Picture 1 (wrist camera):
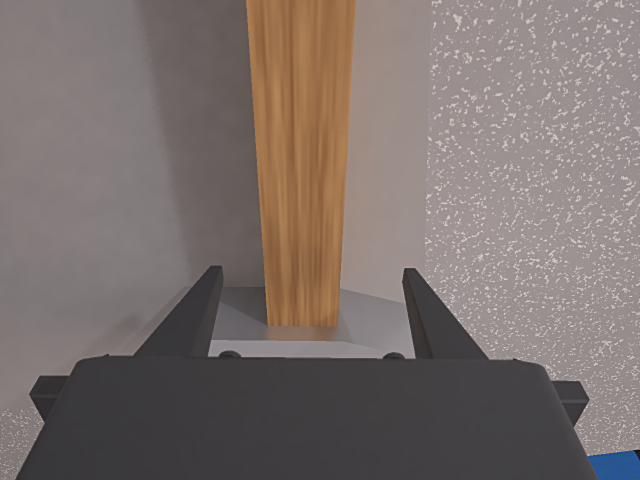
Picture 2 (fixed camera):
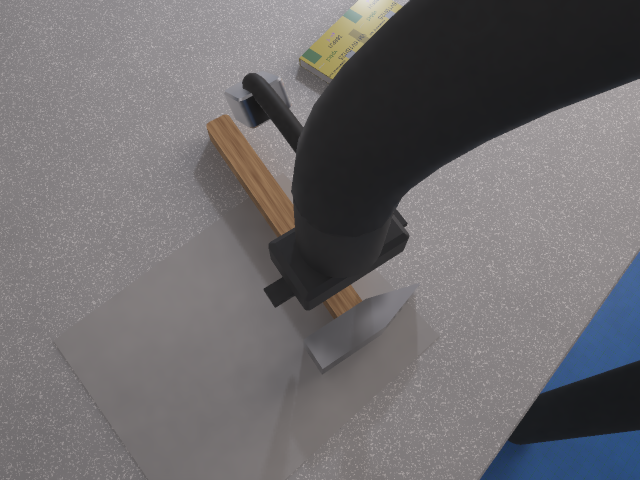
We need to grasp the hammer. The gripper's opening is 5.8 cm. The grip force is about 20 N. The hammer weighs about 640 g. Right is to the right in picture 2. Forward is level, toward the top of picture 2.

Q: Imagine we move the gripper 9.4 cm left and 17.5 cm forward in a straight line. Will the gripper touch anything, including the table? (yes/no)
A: no
